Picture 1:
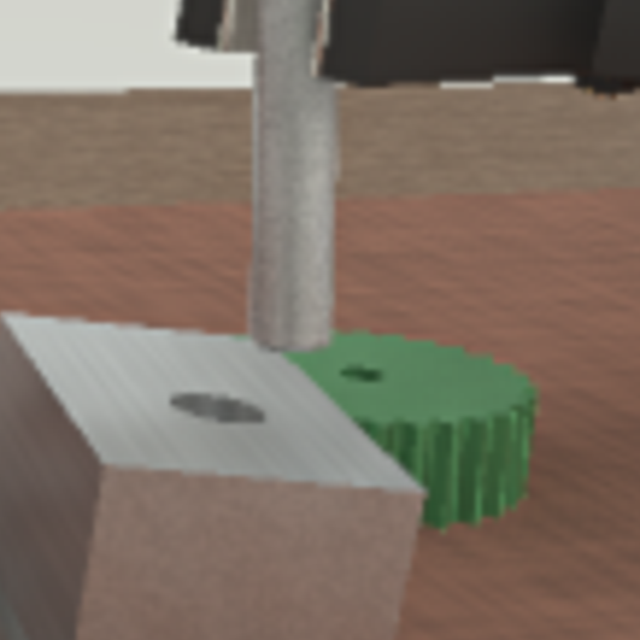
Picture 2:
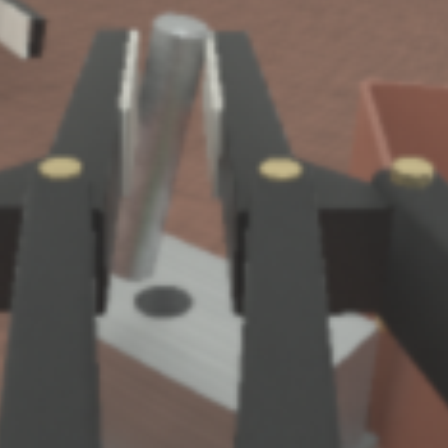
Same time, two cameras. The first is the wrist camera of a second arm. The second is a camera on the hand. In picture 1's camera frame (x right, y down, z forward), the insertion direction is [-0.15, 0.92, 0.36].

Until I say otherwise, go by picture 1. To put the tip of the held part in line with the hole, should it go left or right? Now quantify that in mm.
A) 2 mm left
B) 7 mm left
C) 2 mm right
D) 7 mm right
B

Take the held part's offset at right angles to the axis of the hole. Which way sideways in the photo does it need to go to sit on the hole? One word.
left

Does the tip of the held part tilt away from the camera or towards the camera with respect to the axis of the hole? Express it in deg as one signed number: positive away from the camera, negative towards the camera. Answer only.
-6

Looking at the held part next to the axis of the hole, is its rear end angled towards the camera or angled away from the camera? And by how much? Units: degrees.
6° away

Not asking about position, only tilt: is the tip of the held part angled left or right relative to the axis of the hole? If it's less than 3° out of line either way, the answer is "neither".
right

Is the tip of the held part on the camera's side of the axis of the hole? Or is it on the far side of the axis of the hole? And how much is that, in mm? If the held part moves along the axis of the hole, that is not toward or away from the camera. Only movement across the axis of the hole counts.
1 mm to the camera's side

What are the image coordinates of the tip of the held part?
[290, 347]

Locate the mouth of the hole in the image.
[218, 408]

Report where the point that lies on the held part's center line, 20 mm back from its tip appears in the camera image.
[294, 176]

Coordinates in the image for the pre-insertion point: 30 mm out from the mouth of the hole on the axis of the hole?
[263, 161]

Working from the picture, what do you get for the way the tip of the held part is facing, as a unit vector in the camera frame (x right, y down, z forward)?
[0.01, 0.97, 0.24]

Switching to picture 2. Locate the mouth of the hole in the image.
[163, 301]

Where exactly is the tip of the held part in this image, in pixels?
[128, 269]

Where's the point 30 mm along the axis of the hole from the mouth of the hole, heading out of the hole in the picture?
[164, 163]

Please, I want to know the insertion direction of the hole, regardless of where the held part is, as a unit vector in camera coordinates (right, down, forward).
[0.00, 0.96, 0.29]

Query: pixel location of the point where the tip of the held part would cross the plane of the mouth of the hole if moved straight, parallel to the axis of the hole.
[128, 309]

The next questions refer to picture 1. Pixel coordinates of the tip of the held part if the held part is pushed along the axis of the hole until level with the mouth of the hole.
[276, 421]
